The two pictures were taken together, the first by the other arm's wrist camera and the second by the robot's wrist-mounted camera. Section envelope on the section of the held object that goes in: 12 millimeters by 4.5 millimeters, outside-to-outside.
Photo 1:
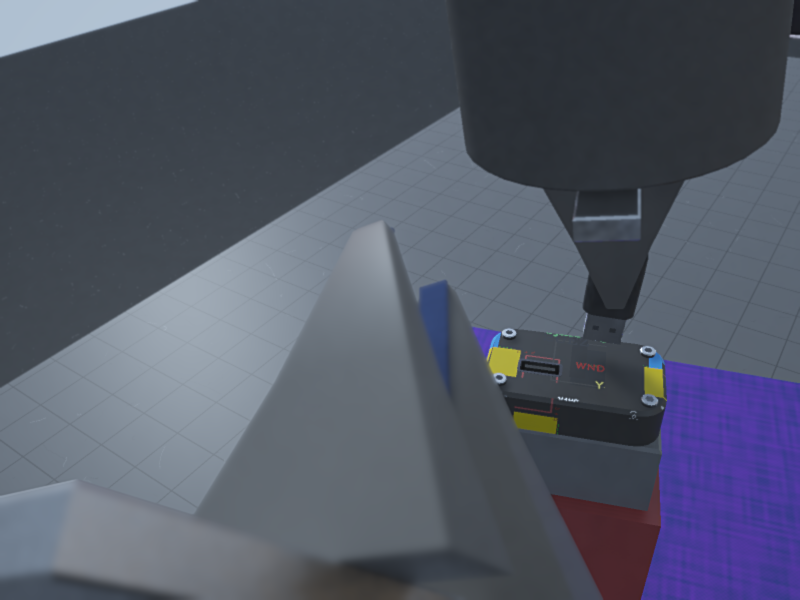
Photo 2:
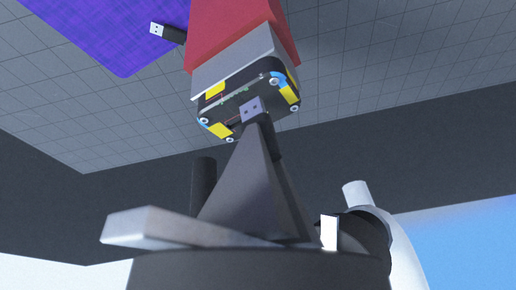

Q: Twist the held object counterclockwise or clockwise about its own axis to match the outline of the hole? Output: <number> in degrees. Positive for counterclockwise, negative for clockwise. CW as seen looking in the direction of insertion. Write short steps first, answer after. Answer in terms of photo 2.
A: Across its tip, its midline runs from x=241, y=109 to x=260, y=97
Matched to the hole, that would run from x=241, y=109 to x=260, y=97
So it's rolled about 0°
Answer: 0
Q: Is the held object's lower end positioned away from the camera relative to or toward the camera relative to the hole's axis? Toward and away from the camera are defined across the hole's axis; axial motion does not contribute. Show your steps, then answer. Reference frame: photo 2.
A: Photo 2: tip at x=250, y=103, hole at x=236, y=123
Photo 1: tip at x=601, y=337, hole at x=539, y=367
Let g be the gap along the axis, d the offset away from photo 2's camera, and s the offset to the right in photo 2
s ≈ 8.9 mm
In photo 2 it looks -9.6 mm out along the axis: 0.76 g + 0.65 d - 0.03 s = -9.6
In photo 1 it looks 12.0 mm out along the axis: 0.76 g - 0.54 d - 0.36 s = 12.0
Solving: g = 5.4 mm, d = -20.6 mm
Answer: Toward
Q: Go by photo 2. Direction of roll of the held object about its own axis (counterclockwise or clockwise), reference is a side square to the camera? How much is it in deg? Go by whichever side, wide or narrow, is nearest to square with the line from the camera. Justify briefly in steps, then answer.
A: Across its tip, its midline runs from x=241, y=109 to x=260, y=97
Square to the camera, that would run from x=239, y=106 to x=262, y=100
So it's rolled about 24° counterclockwise
Answer: Counterclockwise, 24 degrees
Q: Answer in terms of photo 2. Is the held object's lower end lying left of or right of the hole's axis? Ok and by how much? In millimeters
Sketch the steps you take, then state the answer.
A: Tip at x=250, y=103, hole at x=236, y=123
Gap along the axis ≈ 5.3 mm
Pushed straight in, it lands at x=250, y=96
Its miss has a component of 16.0 px right
Scale that way ≈ 1.81 px/mm
Offset = 16.0 / 1.81 = 8.8 mm
Answer: Right, 8.8 mm
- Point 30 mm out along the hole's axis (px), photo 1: x=547, y=291
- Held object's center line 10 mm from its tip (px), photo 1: x=606, y=314
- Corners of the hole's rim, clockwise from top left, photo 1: x=521, y=360, x=560, y=365, x=558, y=375, x=519, y=369
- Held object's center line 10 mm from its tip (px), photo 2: x=254, y=118
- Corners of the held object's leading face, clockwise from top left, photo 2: x=238, y=106, x=258, y=95, x=263, y=100, x=243, y=111
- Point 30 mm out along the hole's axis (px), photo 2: x=239, y=167
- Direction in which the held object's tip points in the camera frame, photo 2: [-0.19, -0.82, 0.54]
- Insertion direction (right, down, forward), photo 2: [-0.11, -0.81, 0.58]
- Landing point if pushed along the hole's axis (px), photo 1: x=599, y=350
